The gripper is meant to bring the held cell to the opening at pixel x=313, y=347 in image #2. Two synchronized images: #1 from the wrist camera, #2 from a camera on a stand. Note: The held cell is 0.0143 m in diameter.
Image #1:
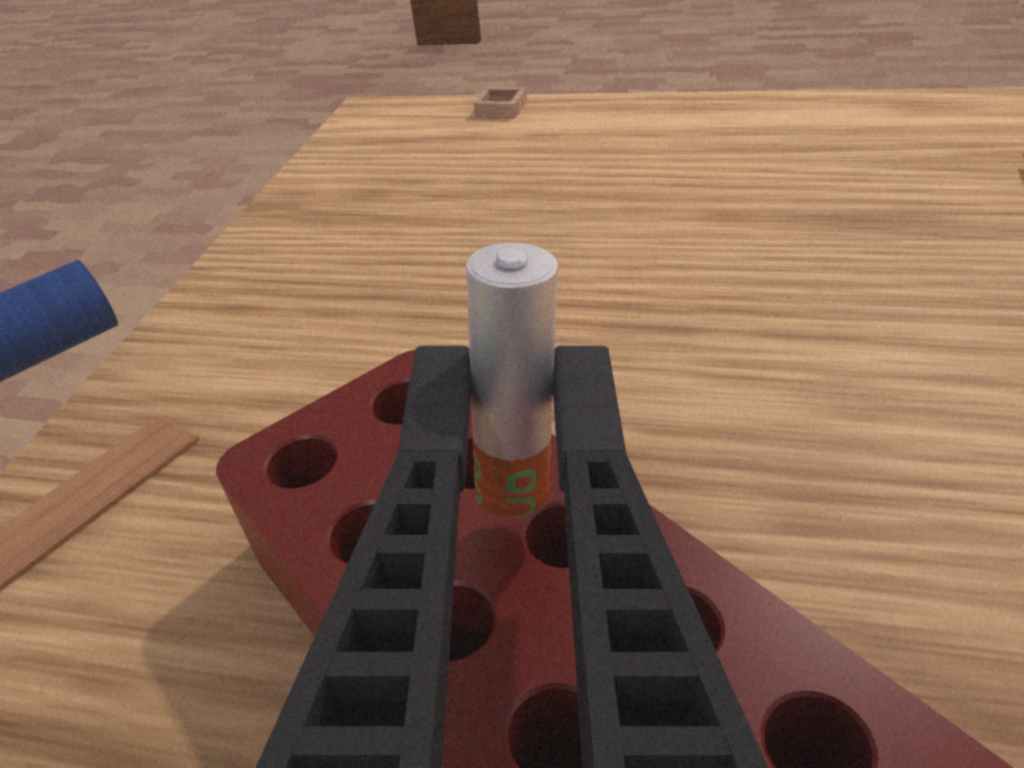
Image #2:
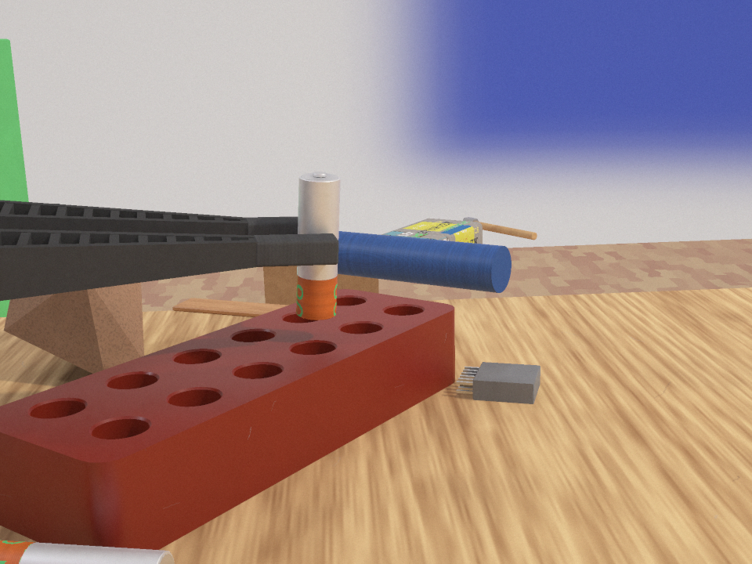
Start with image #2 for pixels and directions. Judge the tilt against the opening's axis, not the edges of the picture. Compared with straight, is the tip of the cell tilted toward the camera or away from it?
The tip is tilted 4.5° away from the camera.
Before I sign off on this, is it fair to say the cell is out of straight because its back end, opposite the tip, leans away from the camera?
No
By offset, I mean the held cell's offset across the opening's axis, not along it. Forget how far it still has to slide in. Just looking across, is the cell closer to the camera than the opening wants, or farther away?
farther away
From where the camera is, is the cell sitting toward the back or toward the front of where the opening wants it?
back
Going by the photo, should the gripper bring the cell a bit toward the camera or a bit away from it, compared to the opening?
A bit toward the camera, 10.0 mm.
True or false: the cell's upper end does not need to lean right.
true
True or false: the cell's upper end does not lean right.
false
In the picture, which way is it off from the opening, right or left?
right
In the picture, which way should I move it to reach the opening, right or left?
left
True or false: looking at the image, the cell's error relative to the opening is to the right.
True
